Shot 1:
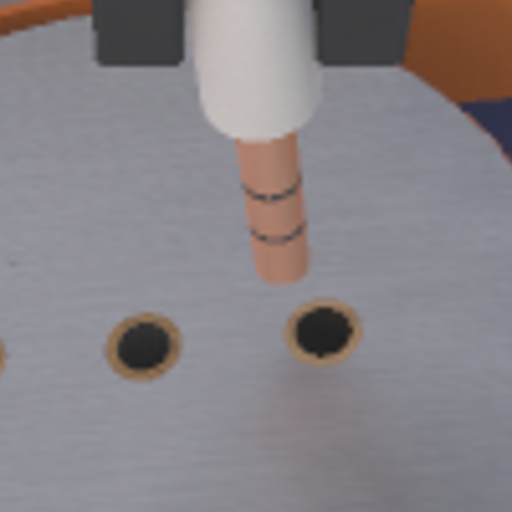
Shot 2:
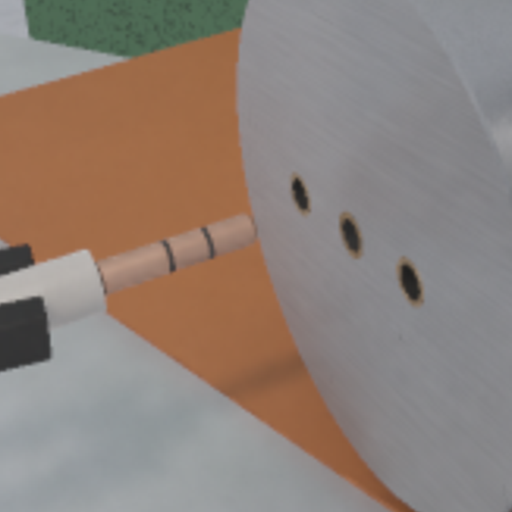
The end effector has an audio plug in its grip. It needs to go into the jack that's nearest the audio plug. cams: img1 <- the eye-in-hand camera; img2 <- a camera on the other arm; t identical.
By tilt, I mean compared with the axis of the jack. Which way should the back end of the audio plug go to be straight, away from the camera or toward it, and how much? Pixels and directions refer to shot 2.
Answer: Toward the camera, 3 degrees.
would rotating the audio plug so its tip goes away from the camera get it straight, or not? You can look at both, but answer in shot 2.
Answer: yes
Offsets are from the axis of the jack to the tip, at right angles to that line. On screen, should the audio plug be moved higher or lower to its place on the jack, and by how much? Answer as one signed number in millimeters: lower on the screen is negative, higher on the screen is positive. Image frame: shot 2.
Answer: +3 mm
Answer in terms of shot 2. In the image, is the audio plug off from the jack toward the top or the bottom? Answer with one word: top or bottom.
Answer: bottom
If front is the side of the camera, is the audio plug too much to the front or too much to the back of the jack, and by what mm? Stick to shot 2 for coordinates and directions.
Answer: Too much to the front, 2 mm.
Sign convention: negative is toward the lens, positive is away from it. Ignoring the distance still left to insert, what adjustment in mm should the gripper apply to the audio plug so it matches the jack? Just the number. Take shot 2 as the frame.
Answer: 2
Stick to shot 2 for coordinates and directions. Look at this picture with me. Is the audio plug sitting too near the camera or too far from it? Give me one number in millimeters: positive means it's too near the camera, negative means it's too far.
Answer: +2 mm
